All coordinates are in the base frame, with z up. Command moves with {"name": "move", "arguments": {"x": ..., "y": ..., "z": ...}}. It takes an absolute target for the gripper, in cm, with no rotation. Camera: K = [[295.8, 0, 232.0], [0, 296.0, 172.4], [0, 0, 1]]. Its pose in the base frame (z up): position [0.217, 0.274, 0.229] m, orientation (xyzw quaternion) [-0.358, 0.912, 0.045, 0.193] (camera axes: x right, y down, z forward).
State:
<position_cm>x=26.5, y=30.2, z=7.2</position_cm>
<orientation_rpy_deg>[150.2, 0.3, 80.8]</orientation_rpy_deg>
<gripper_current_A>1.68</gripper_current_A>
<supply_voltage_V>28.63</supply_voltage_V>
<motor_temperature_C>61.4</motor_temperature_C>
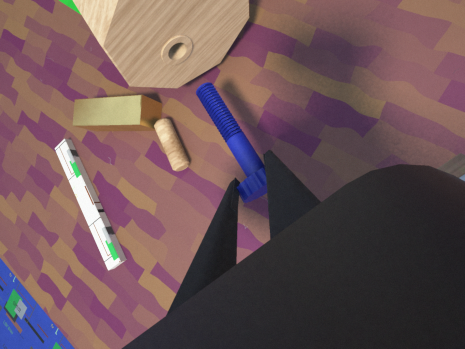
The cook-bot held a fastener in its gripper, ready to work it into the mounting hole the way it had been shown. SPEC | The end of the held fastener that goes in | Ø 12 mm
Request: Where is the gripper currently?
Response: x=26.5, y=30.2, z=7.2
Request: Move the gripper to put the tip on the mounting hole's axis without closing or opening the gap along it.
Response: {"name": "move", "arguments": {"x": 26.5, "y": 30.2, "z": 7.3}}
